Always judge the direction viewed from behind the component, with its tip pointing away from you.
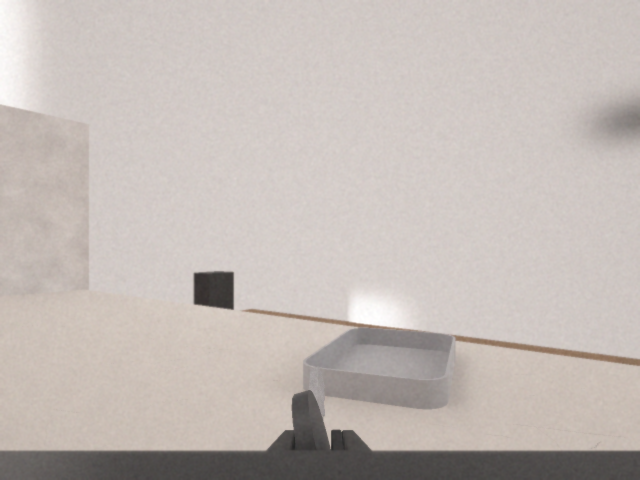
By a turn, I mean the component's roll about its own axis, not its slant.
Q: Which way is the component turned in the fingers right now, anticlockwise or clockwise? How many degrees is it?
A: Anticlockwise, 17 deg
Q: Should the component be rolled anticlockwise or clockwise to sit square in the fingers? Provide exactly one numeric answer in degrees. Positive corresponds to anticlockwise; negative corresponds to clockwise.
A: -17
